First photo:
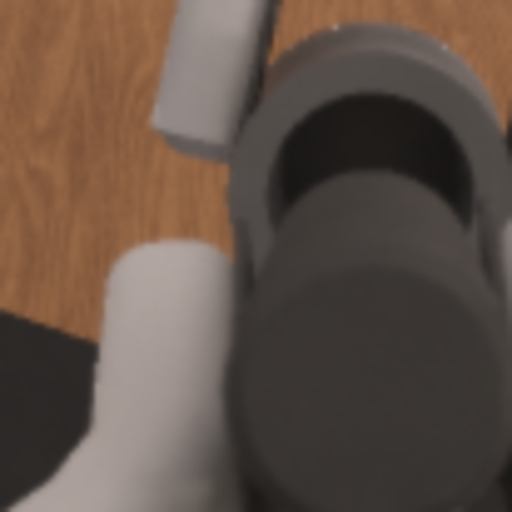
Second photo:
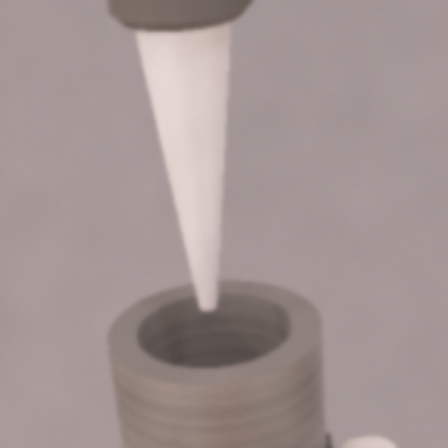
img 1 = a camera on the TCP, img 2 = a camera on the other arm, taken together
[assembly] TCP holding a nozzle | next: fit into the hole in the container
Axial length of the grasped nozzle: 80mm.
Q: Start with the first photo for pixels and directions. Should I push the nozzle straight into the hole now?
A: Yes. It's lined up and straight, so guide it straight in.
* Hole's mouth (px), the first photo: (371, 196)
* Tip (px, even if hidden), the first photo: (369, 229)
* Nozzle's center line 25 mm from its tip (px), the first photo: (370, 262)
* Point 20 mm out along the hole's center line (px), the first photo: (372, 217)
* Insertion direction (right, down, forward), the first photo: [-0.01, -0.06, 1.00]
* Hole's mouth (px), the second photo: (214, 328)
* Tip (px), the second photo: (208, 306)
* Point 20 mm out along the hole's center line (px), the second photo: (197, 145)
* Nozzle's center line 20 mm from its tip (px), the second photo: (191, 123)
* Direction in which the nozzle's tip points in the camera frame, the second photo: [0.07, 0.82, 0.56]
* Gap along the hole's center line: 1 mm
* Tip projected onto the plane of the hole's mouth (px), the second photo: (209, 318)
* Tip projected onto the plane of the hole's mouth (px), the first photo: (369, 227)
